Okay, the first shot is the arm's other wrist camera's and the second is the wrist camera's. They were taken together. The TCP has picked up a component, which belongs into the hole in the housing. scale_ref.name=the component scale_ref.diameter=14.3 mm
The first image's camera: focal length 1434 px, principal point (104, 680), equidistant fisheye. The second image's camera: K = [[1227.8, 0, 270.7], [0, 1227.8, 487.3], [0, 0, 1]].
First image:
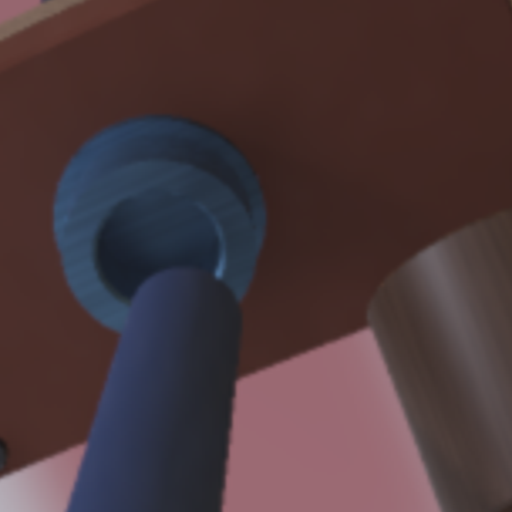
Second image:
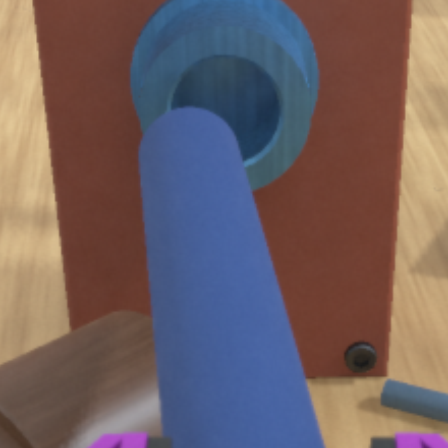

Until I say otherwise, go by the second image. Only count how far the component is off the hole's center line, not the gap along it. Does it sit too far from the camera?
Yes.
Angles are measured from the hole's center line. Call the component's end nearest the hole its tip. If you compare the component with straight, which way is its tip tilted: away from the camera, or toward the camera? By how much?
Away from the camera, 3 degrees
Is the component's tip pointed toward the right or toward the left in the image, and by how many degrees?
Toward the left, 5°
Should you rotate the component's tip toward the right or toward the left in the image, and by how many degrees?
Toward the right, 5°
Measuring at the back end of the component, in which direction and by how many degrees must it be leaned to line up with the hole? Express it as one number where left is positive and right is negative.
+5°
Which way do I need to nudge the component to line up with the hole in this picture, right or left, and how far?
Right, 5.2 mm
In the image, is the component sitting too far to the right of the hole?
No
